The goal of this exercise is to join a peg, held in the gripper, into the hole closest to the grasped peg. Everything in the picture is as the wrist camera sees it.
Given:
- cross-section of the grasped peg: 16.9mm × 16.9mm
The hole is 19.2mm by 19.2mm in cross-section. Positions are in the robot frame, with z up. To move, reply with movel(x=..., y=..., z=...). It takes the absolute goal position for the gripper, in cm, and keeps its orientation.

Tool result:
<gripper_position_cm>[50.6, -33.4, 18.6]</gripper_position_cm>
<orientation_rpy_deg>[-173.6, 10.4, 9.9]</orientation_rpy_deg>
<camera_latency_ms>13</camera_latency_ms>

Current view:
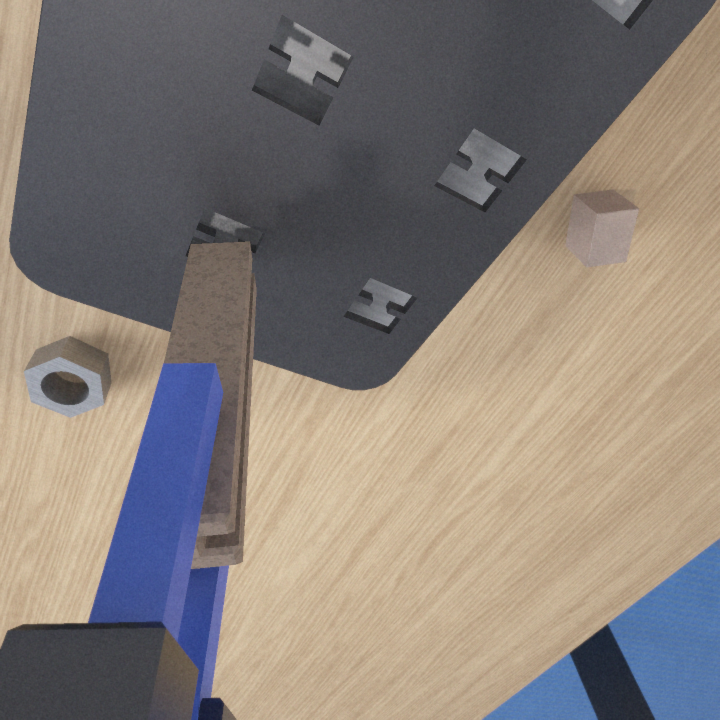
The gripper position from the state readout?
[50.6, -33.4, 18.6]
